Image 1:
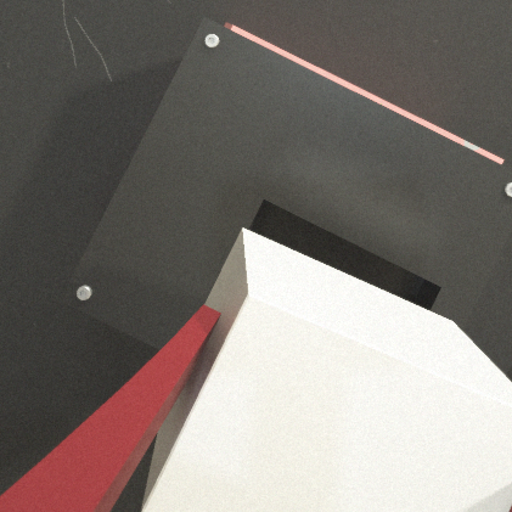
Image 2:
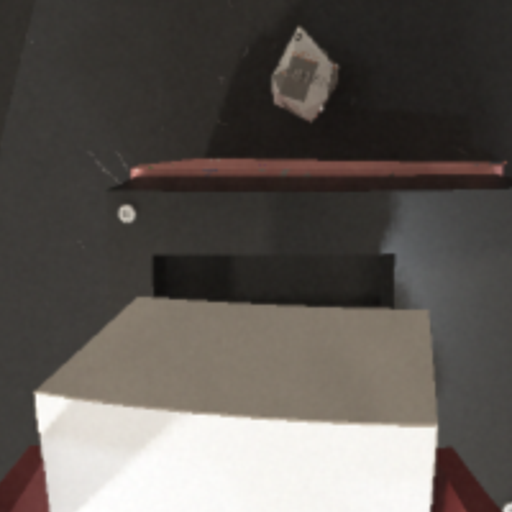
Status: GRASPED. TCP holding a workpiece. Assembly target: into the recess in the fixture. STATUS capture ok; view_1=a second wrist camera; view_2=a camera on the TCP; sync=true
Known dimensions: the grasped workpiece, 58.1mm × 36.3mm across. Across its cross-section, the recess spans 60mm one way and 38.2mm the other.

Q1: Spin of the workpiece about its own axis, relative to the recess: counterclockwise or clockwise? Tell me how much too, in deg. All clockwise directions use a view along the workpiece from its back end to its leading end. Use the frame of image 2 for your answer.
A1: 0 degrees
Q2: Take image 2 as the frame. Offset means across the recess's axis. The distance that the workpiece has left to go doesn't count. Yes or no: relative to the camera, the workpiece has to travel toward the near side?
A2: Yes
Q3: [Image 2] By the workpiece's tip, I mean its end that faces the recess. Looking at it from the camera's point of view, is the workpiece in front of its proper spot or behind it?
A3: behind
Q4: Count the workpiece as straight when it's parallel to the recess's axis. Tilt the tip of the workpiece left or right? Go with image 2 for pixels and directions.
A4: Left
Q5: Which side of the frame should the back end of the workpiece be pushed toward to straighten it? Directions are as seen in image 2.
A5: Right
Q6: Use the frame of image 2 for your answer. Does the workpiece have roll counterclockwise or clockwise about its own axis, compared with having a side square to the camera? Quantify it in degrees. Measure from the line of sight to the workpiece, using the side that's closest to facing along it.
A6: 18 degrees counterclockwise
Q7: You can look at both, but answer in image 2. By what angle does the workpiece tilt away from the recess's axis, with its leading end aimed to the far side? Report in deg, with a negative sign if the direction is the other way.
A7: -4
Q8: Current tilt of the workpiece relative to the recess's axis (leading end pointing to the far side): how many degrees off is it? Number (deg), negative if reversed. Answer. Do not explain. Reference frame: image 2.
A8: -4
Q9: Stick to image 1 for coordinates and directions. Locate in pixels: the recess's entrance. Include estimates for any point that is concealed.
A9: (324,300)
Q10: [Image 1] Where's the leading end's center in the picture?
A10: (318,345)
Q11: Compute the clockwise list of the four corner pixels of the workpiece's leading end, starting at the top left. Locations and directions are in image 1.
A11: (242,227), (452,320), (390,459), (170,373)
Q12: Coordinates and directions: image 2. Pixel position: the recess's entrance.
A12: (273,329)
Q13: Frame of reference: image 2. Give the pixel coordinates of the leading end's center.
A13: (279,387)
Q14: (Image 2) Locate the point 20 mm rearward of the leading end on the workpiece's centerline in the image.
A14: (262,433)
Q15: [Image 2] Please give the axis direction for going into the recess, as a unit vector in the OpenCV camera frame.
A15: [0.01, 0.02, 1.00]
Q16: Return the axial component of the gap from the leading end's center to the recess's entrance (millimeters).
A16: 38
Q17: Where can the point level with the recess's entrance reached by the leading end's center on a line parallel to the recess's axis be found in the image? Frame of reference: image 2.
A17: (276,336)
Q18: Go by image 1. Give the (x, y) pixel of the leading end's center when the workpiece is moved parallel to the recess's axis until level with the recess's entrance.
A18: (324,294)
